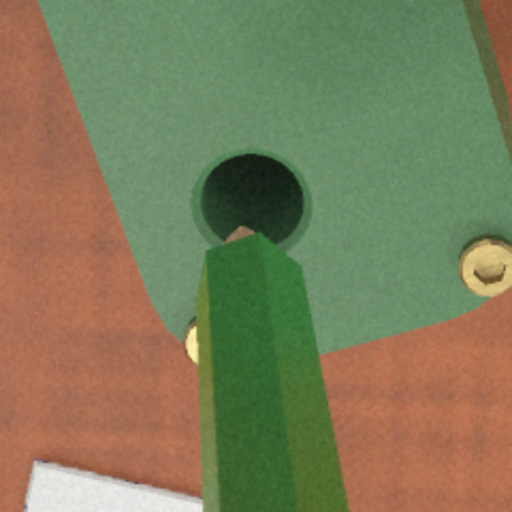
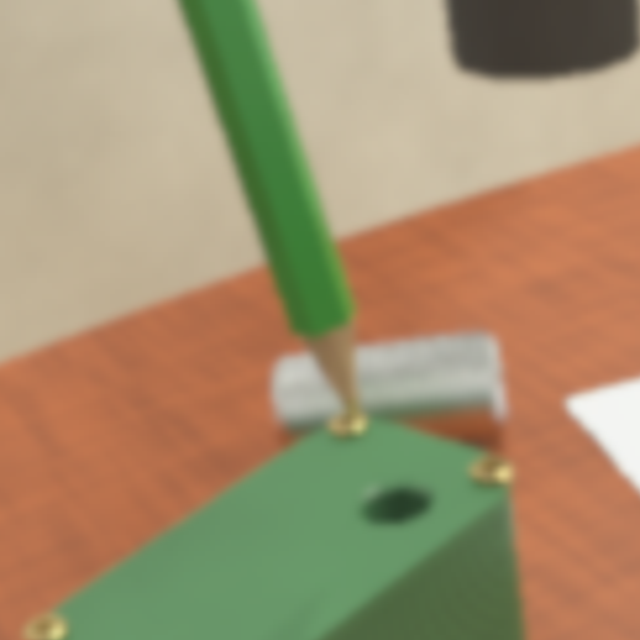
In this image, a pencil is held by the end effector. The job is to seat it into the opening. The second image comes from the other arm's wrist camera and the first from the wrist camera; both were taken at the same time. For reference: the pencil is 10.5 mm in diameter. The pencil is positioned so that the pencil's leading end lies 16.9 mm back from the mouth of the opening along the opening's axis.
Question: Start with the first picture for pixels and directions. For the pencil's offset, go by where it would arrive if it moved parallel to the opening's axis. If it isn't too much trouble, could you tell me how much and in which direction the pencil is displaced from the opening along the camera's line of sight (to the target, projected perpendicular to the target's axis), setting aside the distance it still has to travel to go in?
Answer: 4 mm toward the camera
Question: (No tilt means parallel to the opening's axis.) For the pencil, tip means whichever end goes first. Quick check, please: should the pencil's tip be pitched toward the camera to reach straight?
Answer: Yes
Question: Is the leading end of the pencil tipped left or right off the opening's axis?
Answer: Left
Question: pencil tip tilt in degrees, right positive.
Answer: -5
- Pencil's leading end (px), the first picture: [242, 231]
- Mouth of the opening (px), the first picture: [251, 205]
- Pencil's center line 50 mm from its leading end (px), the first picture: [263, 419]
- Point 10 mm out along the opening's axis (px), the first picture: [245, 241]
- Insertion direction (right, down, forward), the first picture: [0.03, -0.35, 0.94]
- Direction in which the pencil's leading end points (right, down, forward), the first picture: [-0.08, -0.26, 0.96]
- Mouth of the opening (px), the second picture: [394, 502]
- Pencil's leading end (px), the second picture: [356, 419]
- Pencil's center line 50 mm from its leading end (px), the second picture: [256, 119]
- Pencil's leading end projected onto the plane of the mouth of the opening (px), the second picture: [372, 511]
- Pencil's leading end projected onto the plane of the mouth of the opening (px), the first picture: [253, 171]
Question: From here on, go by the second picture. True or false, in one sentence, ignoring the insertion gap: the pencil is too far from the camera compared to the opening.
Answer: False, it is not too far from the camera.
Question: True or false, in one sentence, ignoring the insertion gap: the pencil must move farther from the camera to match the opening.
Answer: True, it must move farther from the camera.
